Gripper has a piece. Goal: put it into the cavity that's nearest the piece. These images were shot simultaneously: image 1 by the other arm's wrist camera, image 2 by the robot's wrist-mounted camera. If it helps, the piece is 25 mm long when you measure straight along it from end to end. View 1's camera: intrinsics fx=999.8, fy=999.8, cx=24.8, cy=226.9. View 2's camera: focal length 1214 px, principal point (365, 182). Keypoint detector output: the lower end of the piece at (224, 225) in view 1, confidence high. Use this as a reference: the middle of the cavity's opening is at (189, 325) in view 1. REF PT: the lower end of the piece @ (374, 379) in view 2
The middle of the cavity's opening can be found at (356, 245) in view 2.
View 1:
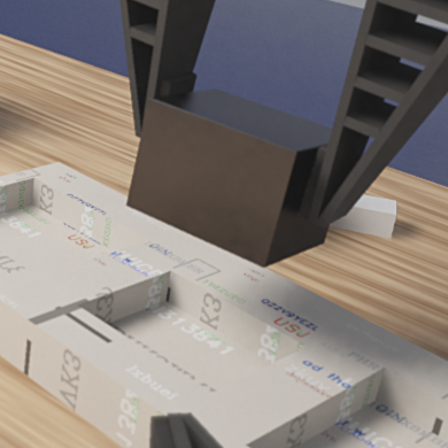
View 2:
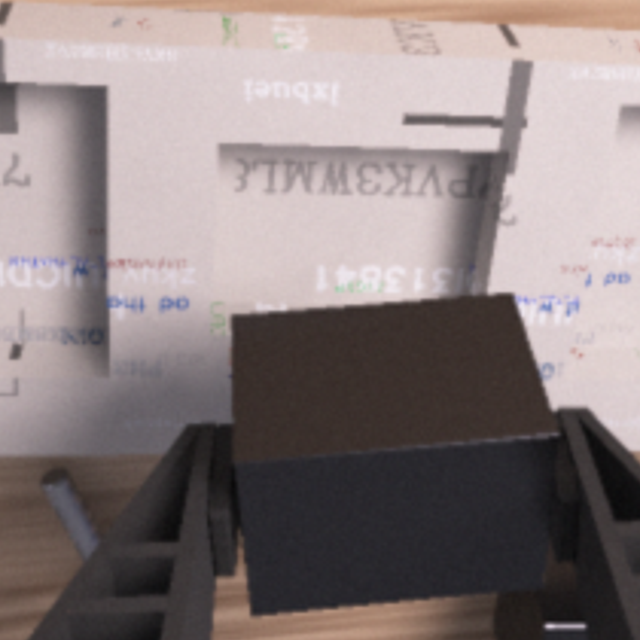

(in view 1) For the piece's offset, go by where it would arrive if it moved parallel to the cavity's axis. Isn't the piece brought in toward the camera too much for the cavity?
No

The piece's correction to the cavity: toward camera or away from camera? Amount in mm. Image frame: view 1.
Toward camera, 5.3 mm.

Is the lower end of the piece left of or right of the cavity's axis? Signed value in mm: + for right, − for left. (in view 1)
3.6

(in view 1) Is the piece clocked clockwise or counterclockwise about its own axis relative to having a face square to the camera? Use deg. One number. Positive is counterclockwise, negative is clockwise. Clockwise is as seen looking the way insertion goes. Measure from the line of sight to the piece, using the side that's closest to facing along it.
-27.4

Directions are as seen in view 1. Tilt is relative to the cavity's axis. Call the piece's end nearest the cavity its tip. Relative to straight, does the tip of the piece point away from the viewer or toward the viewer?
toward

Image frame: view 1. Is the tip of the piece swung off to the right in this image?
No.

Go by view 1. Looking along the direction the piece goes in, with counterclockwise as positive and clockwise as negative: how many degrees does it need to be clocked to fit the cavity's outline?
-7.0°

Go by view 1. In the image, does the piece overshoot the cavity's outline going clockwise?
No.
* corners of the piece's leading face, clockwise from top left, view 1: (125, 206), (191, 188), (323, 244), (264, 268)
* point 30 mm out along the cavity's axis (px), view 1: (211, 202)
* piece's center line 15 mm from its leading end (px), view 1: (241, 160)
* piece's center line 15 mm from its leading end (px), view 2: (388, 466)
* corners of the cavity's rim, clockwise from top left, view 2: (218, 142), (510, 151), (480, 337), (210, 335)
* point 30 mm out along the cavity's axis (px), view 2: (384, 371)
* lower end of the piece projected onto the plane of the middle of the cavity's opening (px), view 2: (354, 283)
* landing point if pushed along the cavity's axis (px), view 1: (207, 316)
